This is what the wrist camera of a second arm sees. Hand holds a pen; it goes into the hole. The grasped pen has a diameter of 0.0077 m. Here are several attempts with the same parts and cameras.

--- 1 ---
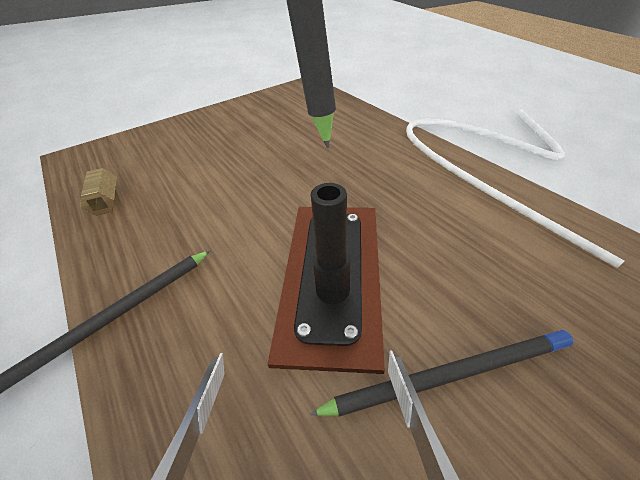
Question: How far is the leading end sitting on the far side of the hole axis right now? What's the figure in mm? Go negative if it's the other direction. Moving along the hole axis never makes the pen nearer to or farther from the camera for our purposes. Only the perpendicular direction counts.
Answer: -13
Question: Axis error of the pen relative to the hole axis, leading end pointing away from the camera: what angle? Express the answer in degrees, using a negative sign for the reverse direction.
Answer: -1
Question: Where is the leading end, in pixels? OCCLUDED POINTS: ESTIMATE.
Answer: (327, 147)
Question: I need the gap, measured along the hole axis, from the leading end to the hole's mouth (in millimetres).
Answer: 27 mm

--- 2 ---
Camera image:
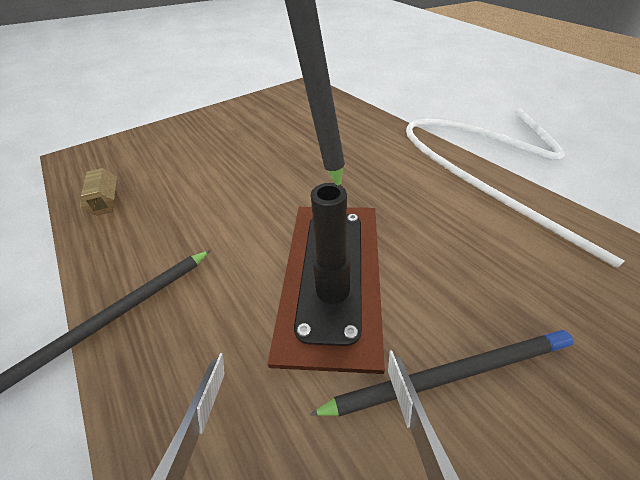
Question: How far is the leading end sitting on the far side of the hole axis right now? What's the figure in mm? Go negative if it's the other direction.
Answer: 2
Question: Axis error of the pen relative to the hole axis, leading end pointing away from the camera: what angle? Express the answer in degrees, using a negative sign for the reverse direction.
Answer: 0
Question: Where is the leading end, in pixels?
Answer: (339, 189)
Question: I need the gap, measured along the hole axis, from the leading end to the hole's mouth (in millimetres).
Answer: 0 mm

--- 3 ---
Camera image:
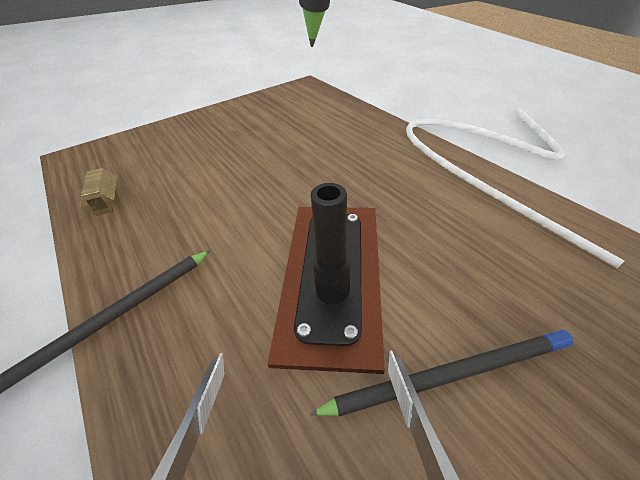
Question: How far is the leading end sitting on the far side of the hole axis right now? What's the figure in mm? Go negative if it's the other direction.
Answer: 4
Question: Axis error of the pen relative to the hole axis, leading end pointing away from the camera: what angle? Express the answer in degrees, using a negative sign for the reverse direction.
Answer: 20
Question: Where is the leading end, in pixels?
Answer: (311, 46)
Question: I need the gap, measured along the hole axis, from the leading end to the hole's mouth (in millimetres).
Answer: 50 mm

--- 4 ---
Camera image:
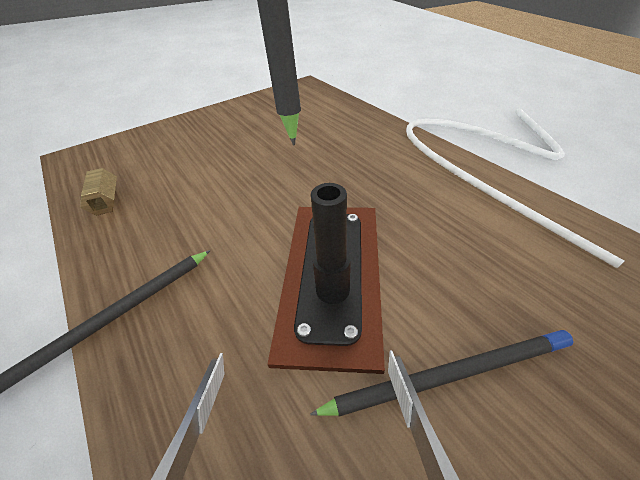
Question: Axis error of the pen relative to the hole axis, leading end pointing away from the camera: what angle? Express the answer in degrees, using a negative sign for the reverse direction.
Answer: -5
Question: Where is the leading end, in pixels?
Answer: (293, 144)
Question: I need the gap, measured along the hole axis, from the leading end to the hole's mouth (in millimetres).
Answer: 22 mm

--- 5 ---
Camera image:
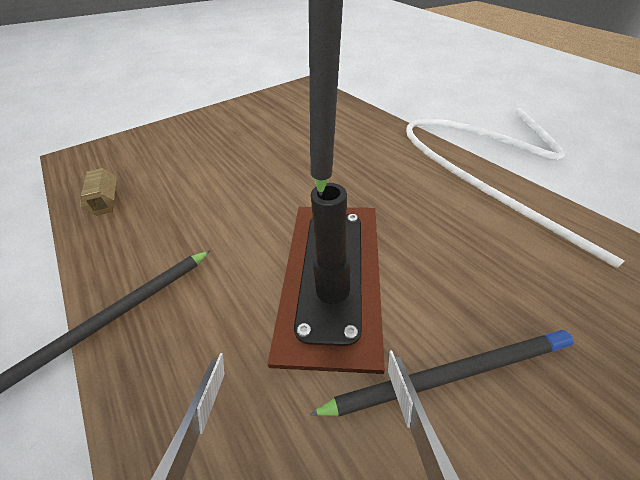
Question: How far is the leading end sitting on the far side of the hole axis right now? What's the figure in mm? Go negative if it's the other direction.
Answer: -2
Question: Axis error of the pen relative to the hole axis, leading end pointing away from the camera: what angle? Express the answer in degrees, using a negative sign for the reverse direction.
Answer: 8
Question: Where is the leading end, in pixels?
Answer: (320, 194)
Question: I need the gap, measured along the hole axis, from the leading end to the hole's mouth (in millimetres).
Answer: 1 mm

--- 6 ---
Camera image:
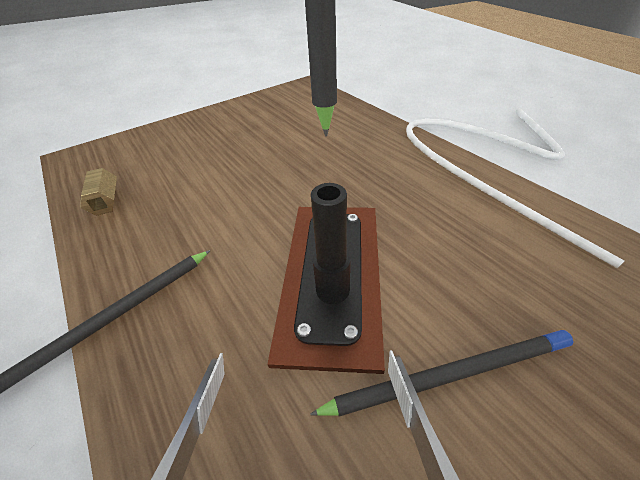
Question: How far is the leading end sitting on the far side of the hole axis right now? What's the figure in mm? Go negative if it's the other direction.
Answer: 0
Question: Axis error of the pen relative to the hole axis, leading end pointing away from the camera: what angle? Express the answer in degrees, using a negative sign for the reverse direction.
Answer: 0
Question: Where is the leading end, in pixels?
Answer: (326, 135)
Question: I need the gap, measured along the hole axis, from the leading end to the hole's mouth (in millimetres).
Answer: 24 mm

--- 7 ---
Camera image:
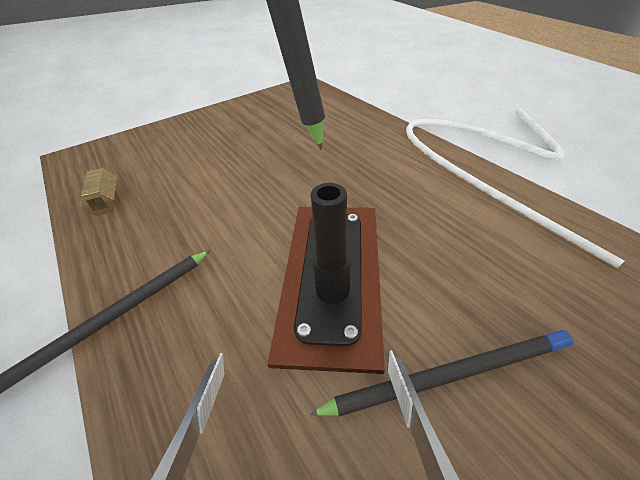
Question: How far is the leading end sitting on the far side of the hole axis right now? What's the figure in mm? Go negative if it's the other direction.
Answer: -1
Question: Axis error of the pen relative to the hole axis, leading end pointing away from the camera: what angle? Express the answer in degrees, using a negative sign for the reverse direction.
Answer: 2
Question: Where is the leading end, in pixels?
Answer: (321, 149)
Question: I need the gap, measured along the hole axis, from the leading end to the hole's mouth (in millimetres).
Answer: 20 mm

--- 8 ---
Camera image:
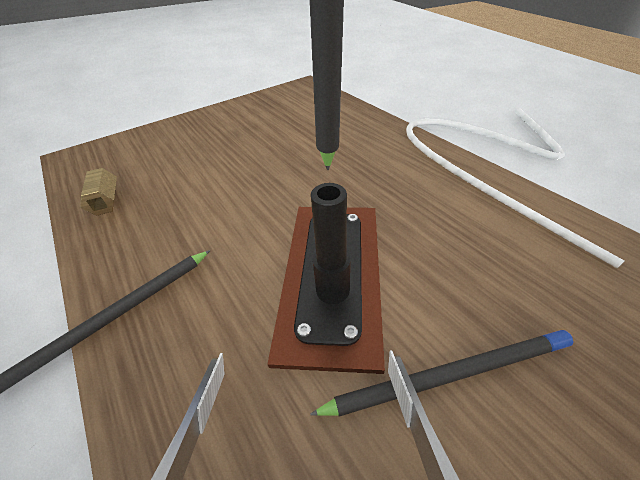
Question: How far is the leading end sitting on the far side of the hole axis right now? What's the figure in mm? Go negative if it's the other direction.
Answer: 0
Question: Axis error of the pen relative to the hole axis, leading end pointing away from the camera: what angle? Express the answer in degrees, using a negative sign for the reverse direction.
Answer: 12
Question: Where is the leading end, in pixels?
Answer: (327, 169)
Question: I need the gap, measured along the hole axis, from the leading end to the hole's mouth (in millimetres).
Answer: 11 mm
